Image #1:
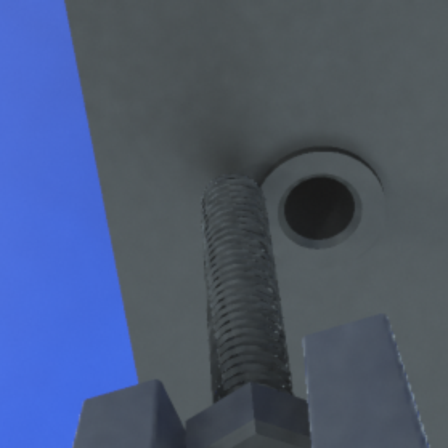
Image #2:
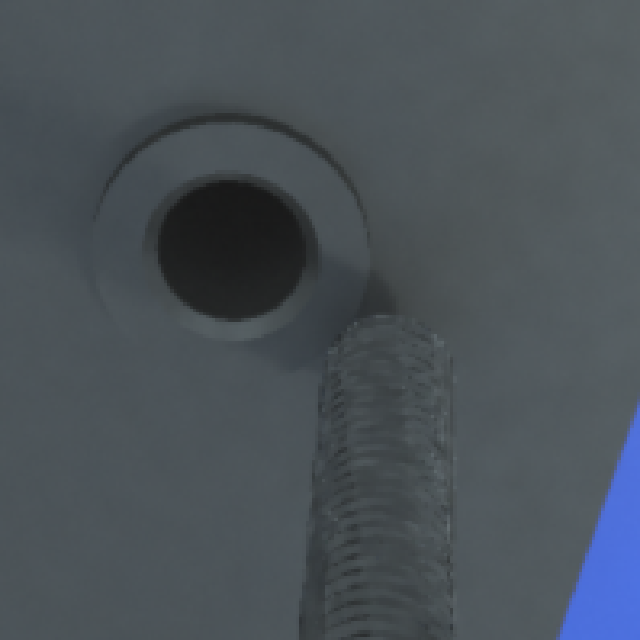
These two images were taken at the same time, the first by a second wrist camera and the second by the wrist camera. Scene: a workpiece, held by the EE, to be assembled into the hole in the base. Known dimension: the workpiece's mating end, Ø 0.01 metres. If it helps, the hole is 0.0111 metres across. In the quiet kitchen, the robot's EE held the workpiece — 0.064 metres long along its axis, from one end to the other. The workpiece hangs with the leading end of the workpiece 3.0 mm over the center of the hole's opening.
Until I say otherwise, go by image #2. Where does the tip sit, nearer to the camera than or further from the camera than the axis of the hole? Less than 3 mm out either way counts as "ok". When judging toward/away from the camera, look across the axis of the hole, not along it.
further
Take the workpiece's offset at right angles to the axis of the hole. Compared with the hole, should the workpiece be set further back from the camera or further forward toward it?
Further forward
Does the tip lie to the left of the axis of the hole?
no
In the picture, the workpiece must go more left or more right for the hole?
More left
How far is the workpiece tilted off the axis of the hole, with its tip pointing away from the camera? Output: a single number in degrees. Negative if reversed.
1
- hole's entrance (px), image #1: (319, 212)
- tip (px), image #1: (232, 201)
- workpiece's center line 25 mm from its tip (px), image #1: (242, 291)
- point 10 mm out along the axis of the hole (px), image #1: (324, 244)
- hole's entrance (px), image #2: (231, 258)
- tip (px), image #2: (388, 372)
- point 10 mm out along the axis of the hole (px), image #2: (225, 318)
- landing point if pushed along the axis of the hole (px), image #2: (387, 354)
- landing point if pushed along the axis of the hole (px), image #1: (232, 192)
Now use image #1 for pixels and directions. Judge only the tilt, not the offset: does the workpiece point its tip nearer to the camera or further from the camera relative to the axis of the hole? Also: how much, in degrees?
1 degree nearer
